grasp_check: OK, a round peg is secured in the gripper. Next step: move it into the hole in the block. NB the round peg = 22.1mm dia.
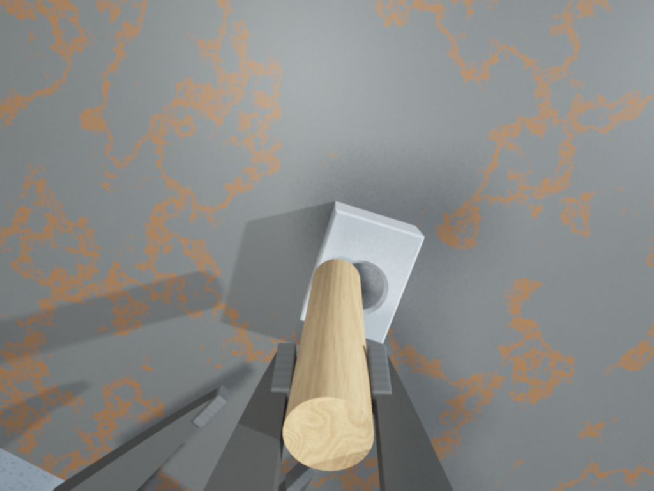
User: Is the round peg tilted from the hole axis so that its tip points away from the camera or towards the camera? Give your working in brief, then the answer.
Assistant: Tip at (336, 281)
50 mm back along its center line: (333, 337)
If it were straight, that would be at (336, 332)
The difference has a component of 4.2 px away from the camera
At about 2.58 px/mm, that's 4.2 / 2.58 = 1.6 mm
Its back end leans asin(1.6 / 50) = 2° that way, so its tip points towards the camera
Answer: Towards
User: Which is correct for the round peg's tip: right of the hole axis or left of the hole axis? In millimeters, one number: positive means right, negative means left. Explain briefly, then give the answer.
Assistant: Tip at (336, 281), hole at (358, 288)
Gap along the axis ≈ 11.4 mm
Pushed straight in, it lands at (336, 272)
Its miss has a component of 21.1 px left
Scale that way ≈ 2.01 px/mm
Offset = 21.1 / 2.01 = 10.5 mm
Answer: -10.5
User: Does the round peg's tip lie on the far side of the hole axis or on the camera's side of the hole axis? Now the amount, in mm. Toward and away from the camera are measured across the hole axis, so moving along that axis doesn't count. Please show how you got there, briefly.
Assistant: Tip at (336, 281), hole at (358, 288)
Gap along the axis ≈ 11.4 mm
Pushed straight in, it lands at (336, 272)
Its miss has a component of 17.5 px towards the camera
Scale that way ≈ 1.89 px/mm
Offset = 17.5 / 1.89 = 9.3 mm
Answer: 9.3 mm to the camera's side
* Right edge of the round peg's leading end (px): (359, 279)
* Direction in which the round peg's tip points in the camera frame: [0.04, -0.31, 0.95]
